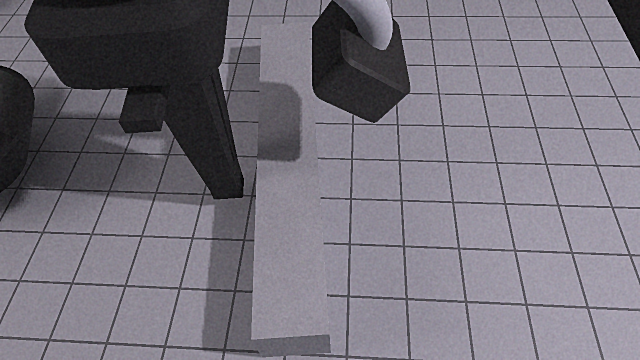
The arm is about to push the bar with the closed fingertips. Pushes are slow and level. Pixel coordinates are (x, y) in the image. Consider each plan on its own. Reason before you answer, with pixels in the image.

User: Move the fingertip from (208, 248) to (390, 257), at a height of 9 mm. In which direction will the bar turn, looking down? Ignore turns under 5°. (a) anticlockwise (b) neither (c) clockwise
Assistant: Center of mass: (289, 158)
Looking along the push, its line passes 55 mm right of the center of mass.
Pushing on the right turns it counterclockwise.
Answer: a

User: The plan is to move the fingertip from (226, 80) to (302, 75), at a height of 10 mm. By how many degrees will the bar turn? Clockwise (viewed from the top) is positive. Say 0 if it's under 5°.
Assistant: Center of mass: (289, 158)
Looking along the push, its line passes 73 mm left of the center of mass.
Pushing on the left turns it clockwise.
Answer: 15
